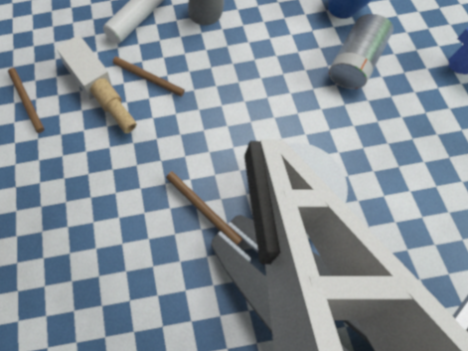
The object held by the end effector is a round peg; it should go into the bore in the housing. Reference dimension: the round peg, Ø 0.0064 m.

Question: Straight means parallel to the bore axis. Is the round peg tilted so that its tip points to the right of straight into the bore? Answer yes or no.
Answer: no
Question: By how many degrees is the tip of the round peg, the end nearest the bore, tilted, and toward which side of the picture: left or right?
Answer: 8° to the left
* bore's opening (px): [130, 128]
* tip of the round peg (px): [169, 174]
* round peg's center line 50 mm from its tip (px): [225, 229]
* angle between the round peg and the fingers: 14°
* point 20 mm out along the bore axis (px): [147, 149]
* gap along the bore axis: 42.0 mm
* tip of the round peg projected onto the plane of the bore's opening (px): [134, 128]
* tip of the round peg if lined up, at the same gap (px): [166, 174]
